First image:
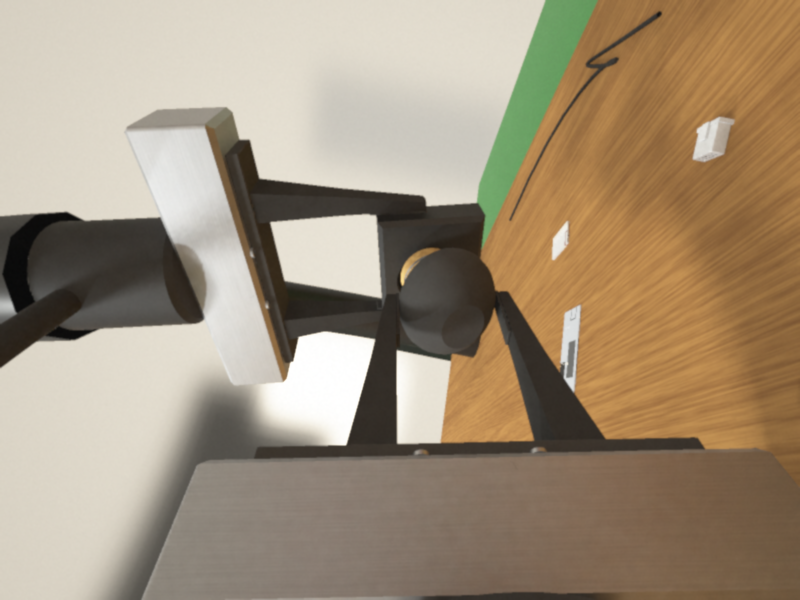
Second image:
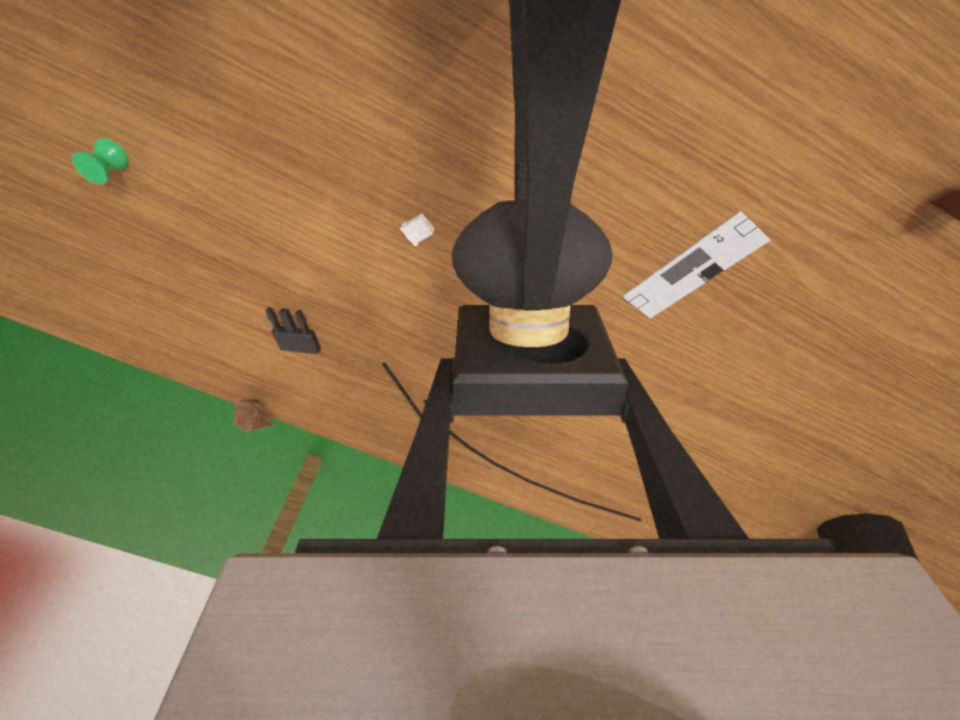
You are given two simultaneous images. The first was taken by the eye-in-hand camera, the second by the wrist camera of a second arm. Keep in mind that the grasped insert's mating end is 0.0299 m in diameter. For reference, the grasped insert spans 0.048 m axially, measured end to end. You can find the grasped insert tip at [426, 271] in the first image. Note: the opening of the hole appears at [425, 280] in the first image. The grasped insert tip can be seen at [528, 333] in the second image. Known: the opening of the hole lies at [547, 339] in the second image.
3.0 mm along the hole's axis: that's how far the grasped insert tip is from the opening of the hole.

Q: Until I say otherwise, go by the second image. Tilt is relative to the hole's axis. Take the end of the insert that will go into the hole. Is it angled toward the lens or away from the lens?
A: Toward the lens
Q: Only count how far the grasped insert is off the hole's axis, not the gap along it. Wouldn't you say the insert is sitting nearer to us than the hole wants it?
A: Yes
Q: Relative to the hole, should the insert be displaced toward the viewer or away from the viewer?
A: Away from the viewer
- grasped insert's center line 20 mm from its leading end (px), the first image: [440, 292]
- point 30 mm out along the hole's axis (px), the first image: [434, 314]
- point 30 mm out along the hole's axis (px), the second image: [554, 267]
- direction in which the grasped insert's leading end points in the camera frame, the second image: [0.01, 0.92, 0.40]
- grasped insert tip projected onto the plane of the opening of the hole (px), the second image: [528, 339]
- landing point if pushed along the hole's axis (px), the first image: [425, 268]
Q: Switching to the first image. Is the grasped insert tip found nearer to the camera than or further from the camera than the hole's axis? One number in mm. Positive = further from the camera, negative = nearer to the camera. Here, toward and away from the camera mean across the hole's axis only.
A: -7.5
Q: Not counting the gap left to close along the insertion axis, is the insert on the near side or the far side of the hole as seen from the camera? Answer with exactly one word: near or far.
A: near
